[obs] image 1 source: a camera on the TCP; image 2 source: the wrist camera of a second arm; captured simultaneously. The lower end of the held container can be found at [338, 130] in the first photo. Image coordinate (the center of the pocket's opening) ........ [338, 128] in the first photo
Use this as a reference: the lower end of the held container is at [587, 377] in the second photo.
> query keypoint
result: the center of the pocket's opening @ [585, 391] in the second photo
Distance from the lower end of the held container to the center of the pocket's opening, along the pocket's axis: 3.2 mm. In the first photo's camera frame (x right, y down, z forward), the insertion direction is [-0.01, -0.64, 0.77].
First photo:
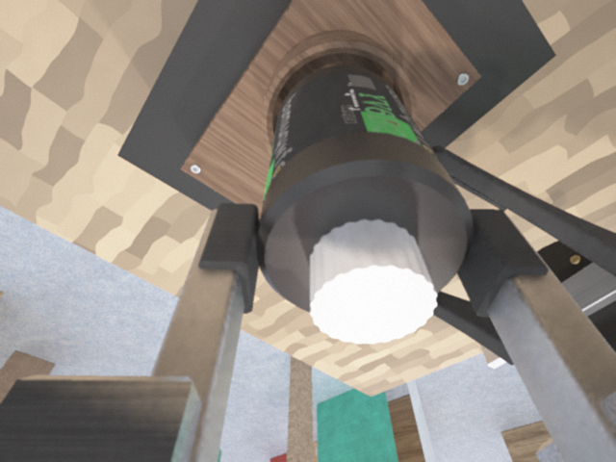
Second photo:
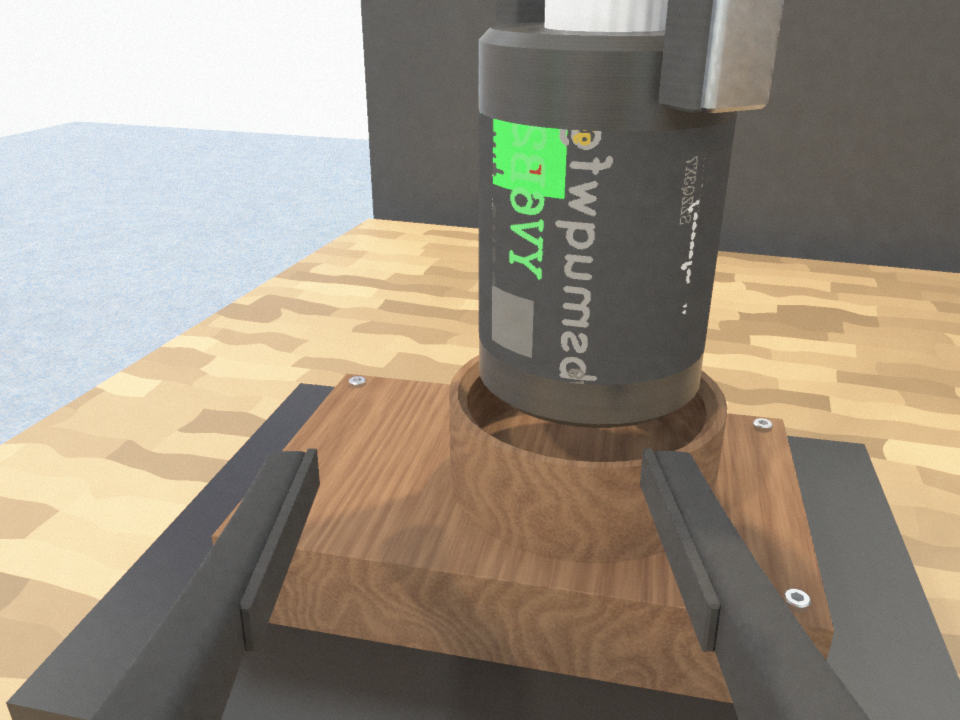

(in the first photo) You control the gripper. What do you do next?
It's lined up and straight, so slide it straight in.
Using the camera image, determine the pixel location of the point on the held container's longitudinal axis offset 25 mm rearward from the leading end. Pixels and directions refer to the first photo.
[345, 163]
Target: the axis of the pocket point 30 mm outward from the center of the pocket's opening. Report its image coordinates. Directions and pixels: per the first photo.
[346, 167]
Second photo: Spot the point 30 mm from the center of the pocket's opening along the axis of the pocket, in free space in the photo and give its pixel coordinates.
[594, 254]
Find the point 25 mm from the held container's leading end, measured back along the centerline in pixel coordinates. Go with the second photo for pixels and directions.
[594, 263]
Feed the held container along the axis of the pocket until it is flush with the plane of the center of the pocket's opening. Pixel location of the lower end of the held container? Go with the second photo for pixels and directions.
[586, 390]
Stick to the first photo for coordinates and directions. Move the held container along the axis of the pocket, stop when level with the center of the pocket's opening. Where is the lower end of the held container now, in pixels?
[338, 127]
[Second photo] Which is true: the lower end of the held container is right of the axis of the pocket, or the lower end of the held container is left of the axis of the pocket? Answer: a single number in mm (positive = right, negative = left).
0.2
